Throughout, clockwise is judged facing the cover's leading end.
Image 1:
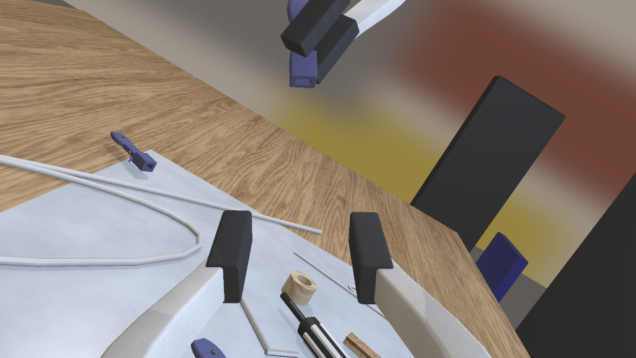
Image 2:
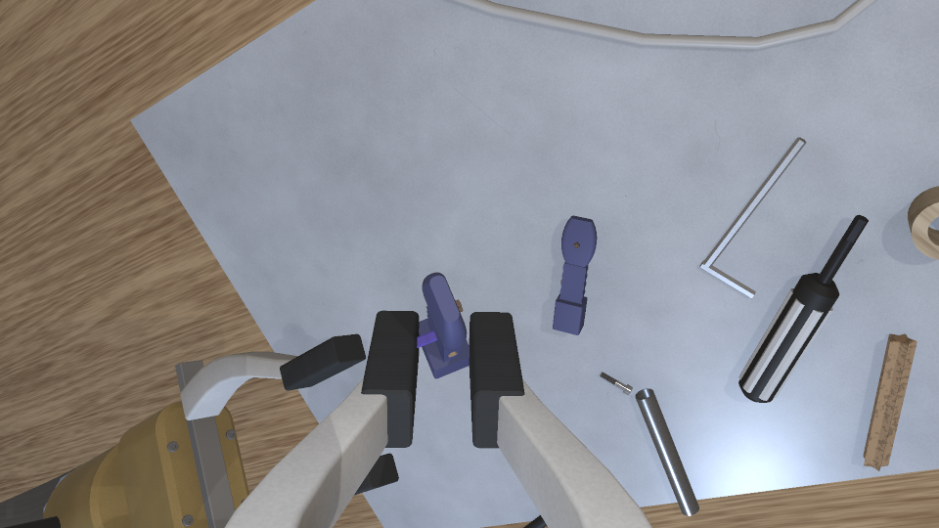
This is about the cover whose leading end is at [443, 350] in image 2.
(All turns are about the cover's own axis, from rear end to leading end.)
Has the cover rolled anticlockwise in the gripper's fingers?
No
